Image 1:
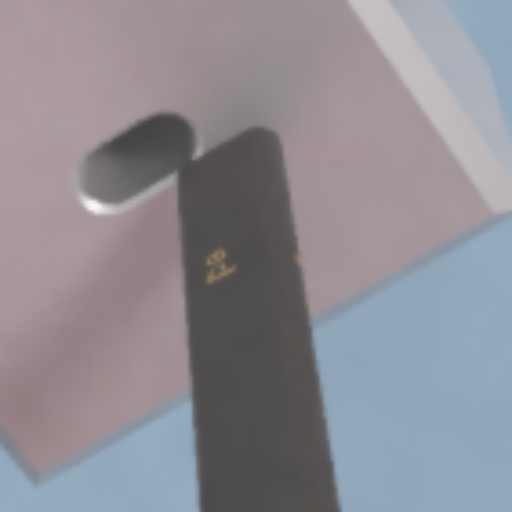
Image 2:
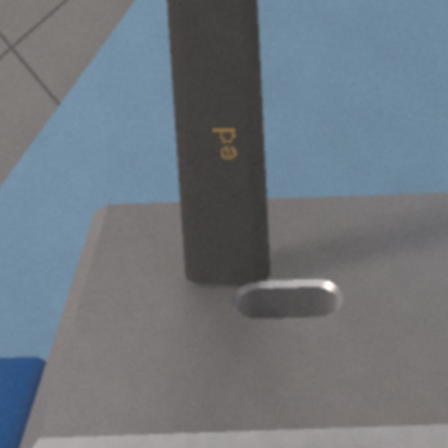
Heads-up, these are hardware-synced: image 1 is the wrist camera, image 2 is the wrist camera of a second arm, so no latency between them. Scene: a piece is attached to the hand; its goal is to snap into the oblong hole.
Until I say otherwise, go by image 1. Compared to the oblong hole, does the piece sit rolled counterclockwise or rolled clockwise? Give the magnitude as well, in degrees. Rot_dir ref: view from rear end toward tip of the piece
Clockwise, 2°

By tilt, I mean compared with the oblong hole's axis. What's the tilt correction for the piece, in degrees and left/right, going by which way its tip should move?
3° right

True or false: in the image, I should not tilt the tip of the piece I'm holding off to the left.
True

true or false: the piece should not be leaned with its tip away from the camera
false

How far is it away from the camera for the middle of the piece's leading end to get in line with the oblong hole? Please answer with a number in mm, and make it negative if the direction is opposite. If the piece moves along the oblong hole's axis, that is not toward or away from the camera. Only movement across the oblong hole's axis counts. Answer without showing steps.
0.4

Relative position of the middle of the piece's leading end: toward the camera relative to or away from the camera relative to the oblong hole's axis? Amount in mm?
Toward, 0.4 mm
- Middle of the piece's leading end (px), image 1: (229, 162)
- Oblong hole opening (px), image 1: (137, 163)
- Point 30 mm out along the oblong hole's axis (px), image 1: (120, 393)
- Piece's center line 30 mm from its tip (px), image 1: (258, 421)
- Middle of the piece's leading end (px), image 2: (227, 275)
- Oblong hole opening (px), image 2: (287, 298)
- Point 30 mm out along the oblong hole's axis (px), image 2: (276, 8)
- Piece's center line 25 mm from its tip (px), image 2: (214, 36)
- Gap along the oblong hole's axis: 0.3 mm
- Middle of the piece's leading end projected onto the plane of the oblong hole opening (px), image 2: (228, 278)
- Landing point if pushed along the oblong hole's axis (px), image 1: (229, 160)

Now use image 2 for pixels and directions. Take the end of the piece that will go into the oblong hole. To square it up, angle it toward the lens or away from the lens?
Away from the lens

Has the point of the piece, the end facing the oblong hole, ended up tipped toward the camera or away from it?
Toward the camera
